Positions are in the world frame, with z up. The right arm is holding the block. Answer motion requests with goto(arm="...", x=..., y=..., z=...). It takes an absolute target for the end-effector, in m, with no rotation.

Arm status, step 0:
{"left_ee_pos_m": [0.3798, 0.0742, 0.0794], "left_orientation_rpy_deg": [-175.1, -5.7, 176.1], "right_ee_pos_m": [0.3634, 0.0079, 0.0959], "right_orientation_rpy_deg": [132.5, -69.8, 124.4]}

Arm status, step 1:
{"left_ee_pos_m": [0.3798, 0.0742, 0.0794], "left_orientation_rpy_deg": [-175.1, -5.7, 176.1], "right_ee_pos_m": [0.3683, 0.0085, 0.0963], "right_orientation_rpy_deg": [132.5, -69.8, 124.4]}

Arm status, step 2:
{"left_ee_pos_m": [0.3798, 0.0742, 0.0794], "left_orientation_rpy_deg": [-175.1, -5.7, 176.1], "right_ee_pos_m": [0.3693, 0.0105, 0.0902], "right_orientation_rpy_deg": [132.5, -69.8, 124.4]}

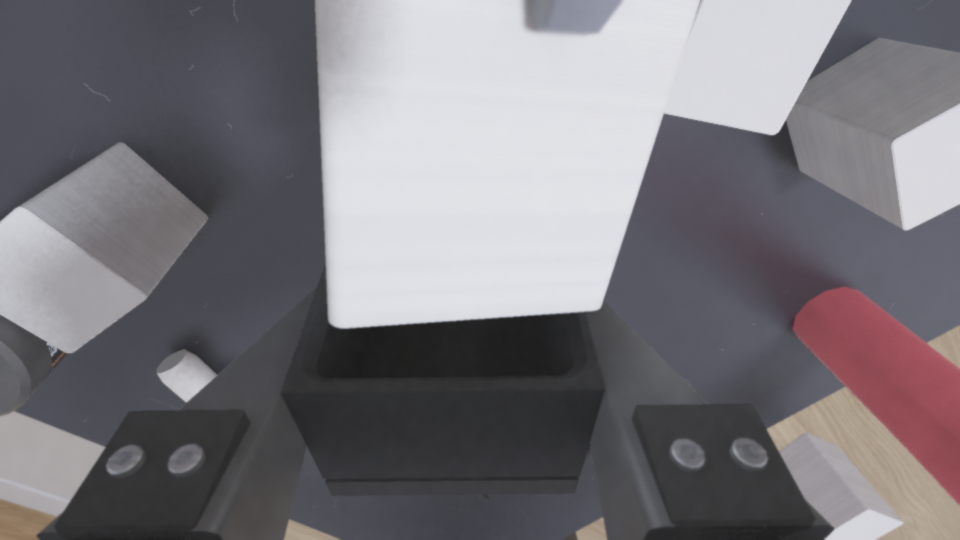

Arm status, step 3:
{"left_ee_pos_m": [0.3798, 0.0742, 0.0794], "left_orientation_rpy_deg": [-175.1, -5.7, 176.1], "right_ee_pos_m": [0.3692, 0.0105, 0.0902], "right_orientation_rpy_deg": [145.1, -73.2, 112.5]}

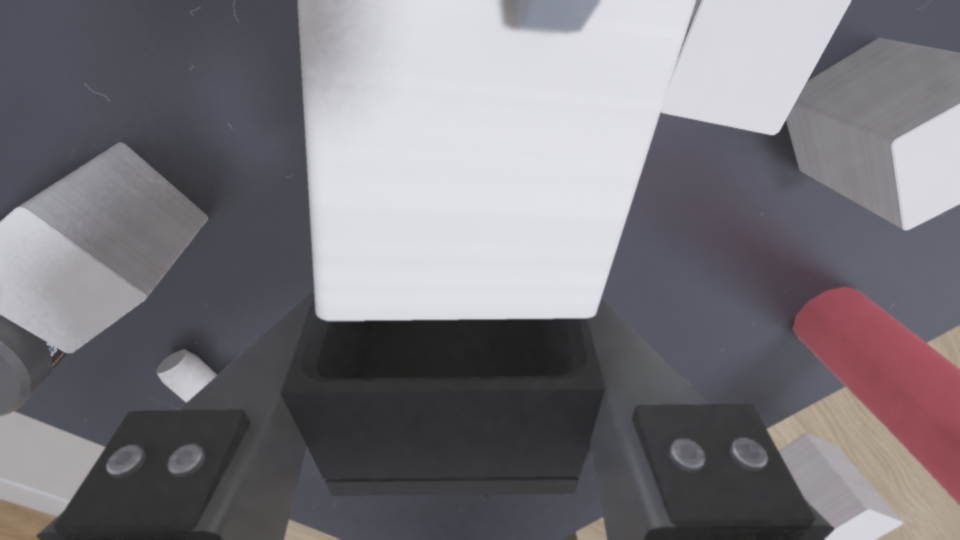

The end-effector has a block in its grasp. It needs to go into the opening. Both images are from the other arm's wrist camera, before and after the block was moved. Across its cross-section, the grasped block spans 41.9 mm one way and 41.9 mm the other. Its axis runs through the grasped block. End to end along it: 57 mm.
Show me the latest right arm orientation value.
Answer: [145.1, -73.2, 112.5]
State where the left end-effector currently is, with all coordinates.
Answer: [0.3798, 0.0742, 0.0794]
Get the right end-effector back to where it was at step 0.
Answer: goto(arm="right", x=0.3634, y=0.0079, z=0.0959)
